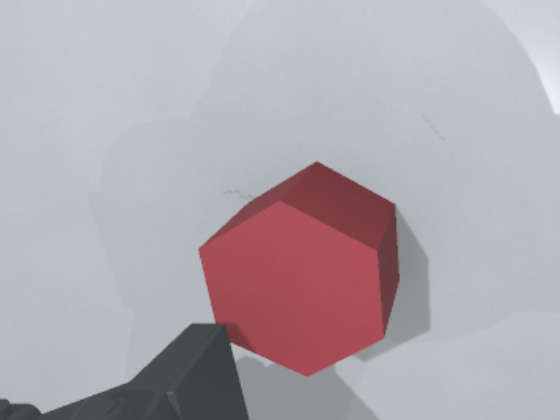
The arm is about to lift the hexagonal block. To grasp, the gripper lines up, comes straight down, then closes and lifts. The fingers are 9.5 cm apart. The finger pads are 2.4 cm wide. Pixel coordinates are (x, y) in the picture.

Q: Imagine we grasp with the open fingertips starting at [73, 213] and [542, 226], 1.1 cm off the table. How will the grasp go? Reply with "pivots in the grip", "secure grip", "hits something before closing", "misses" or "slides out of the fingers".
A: secure grip
